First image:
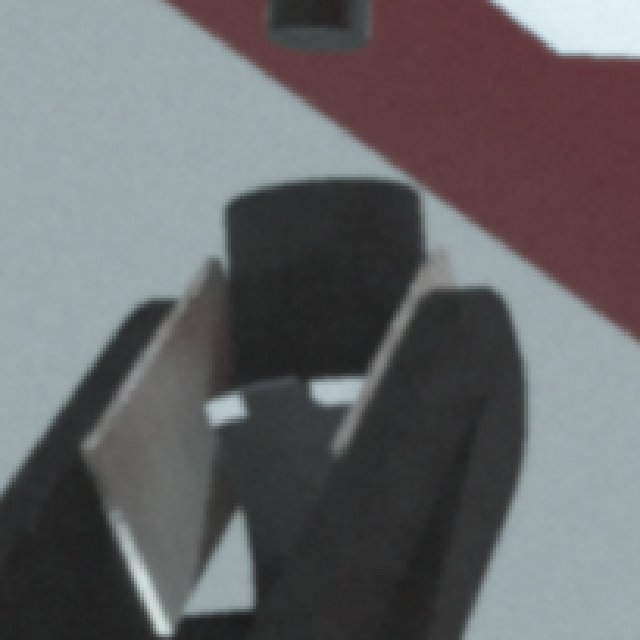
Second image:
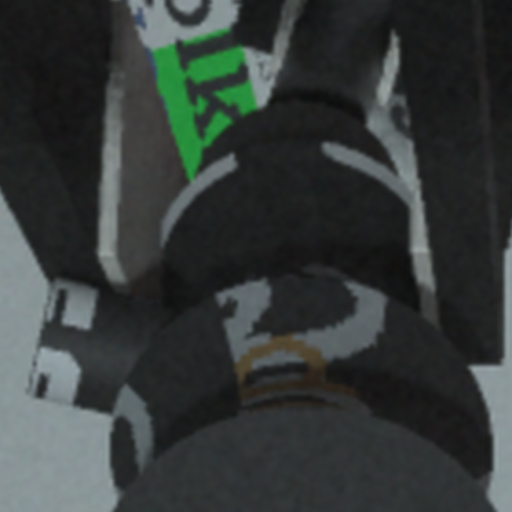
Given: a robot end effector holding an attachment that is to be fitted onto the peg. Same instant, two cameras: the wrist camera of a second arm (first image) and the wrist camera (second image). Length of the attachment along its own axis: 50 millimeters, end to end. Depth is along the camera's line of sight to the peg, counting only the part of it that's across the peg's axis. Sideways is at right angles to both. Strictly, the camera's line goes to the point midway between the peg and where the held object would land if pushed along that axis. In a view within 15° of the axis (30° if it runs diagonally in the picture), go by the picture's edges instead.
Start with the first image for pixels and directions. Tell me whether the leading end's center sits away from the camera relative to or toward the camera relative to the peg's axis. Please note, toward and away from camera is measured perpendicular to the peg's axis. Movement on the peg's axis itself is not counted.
away
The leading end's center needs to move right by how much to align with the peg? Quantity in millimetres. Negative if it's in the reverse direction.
-1
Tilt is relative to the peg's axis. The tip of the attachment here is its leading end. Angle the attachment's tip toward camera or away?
toward
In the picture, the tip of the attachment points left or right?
left
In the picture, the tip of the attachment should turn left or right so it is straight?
right
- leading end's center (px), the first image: (322, 199)
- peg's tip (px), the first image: (317, 40)
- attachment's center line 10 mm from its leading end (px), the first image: (334, 349)
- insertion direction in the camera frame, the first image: [0.02, -0.99, 0.16]
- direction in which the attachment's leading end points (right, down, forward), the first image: [-0.10, -0.97, 0.20]
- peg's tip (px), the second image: (314, 122)
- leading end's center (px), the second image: (297, 203)
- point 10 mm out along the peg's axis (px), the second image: (297, 175)
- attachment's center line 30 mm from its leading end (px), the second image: (302, 407)
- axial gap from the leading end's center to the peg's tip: 10 mm
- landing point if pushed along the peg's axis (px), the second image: (316, 146)
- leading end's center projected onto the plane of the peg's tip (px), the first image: (328, 45)
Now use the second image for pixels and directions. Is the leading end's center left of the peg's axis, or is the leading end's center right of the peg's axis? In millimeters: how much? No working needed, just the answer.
right, 1 mm
